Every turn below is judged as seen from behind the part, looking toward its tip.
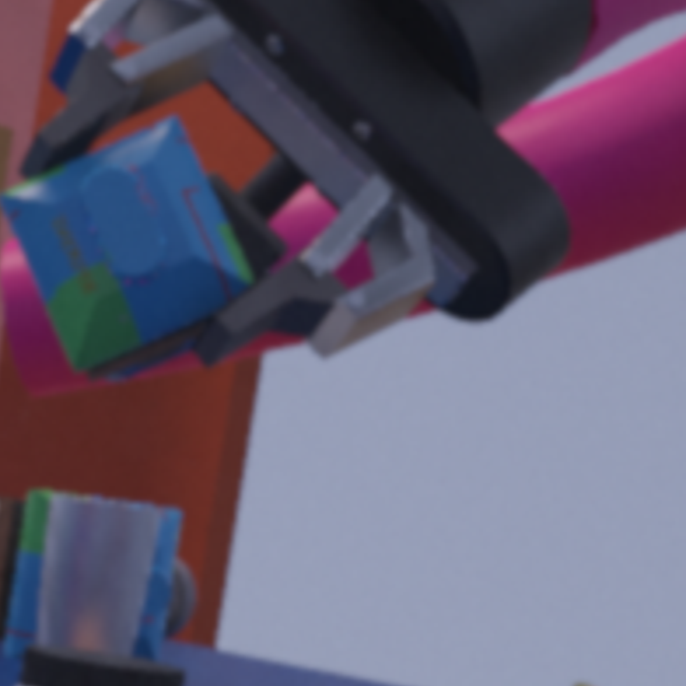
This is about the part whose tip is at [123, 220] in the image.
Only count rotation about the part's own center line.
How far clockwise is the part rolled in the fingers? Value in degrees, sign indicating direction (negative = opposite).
-19
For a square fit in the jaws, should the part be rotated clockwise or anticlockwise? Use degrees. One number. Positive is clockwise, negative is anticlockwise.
19
